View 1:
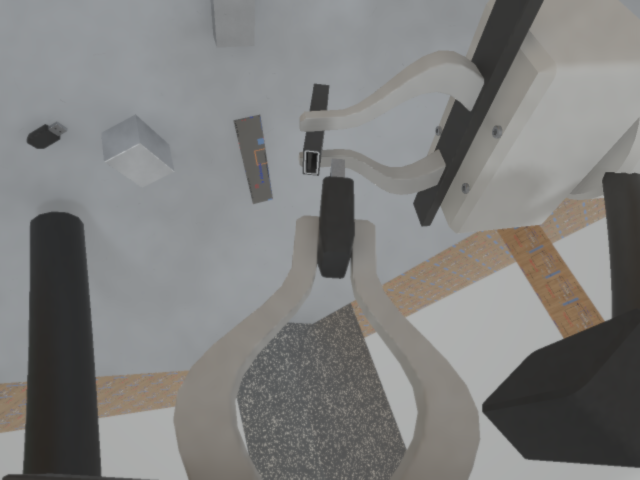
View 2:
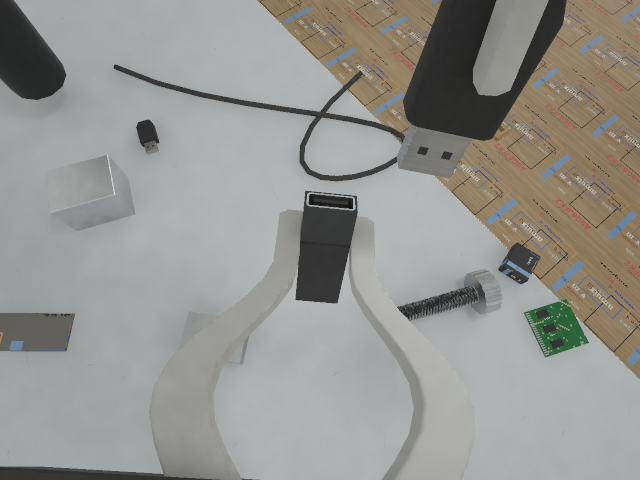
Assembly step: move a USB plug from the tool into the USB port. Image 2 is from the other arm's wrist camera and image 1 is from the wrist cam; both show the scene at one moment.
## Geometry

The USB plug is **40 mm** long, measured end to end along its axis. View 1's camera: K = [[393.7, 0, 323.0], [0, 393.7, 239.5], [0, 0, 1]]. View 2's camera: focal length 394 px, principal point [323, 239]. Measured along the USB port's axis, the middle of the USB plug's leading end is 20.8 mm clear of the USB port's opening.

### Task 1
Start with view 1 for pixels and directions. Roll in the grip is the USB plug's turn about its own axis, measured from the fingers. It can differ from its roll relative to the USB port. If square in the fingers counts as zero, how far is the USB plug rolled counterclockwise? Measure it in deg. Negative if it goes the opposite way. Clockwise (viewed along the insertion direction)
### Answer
0

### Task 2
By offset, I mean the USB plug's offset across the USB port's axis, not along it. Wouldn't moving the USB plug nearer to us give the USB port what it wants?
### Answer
No

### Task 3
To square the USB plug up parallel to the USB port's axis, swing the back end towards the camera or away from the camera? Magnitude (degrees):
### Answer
6° away

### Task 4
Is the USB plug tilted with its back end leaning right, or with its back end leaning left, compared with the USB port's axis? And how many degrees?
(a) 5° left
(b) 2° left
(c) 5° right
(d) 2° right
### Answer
d

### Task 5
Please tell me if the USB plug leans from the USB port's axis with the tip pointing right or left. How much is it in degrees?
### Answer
2° left
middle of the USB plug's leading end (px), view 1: [336, 172]
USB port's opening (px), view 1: [311, 162]
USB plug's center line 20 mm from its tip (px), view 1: [335, 214]
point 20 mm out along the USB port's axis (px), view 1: [306, 200]
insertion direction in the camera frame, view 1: [0.09, -0.83, 0.55]
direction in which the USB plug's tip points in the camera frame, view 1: [0.04, -0.77, 0.63]
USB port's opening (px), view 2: [331, 201]
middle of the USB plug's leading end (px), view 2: [422, 167]
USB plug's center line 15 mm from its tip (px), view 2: [452, 107]
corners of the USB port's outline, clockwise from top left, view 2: [309, 193], [352, 198], [353, 209], [308, 204]
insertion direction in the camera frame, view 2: [-0.10, 0.69, 0.71]
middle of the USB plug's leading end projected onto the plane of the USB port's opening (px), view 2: [400, 233]
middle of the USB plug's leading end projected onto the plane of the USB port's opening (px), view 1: [340, 131]

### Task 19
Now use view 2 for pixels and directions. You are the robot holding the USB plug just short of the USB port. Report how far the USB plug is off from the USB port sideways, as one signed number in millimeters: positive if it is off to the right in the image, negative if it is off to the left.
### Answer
+20.0 mm

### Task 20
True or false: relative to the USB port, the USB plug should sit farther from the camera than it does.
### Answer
True

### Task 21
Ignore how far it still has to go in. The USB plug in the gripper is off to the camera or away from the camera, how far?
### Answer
To the camera, 6.4 mm.
